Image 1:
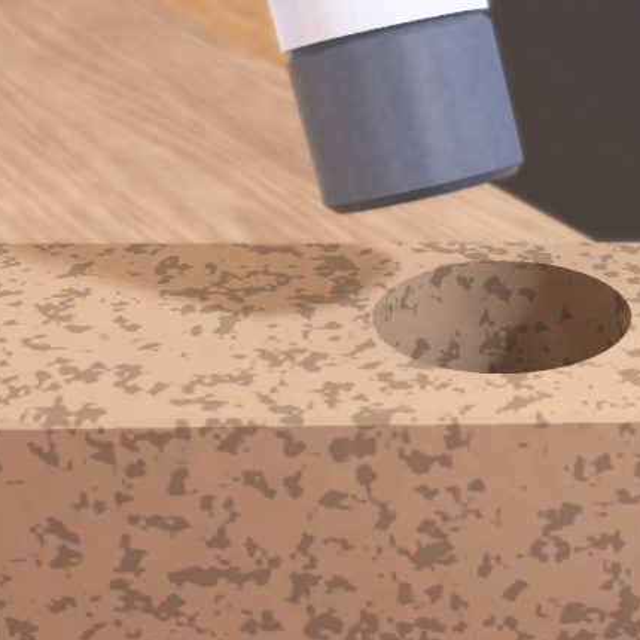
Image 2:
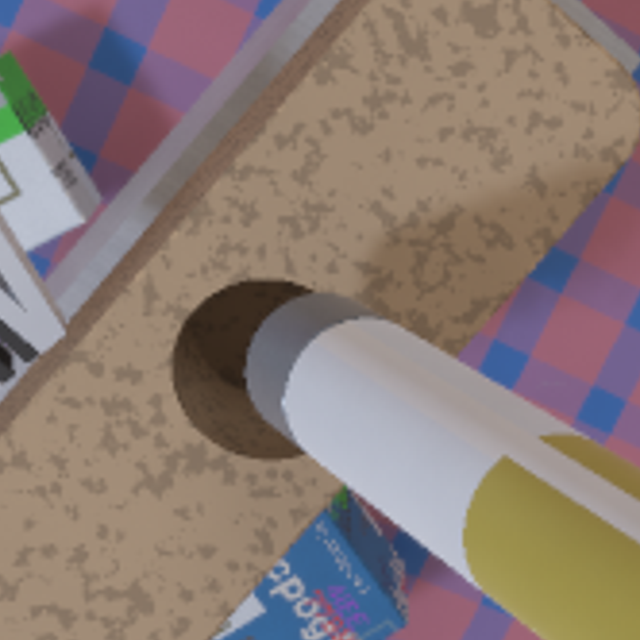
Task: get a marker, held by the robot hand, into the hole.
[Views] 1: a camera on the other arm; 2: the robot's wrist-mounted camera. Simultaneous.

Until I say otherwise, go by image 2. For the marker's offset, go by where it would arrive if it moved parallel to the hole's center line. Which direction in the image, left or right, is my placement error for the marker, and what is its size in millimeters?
Right, 6.3 mm

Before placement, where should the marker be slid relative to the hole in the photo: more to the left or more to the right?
It should be slid more to the left.

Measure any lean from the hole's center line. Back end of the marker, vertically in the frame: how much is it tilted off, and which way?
2°, down

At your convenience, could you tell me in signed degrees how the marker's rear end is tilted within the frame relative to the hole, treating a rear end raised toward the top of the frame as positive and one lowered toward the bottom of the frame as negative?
-2°

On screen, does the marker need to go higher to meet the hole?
No

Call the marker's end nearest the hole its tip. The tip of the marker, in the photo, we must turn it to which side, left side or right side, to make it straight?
right
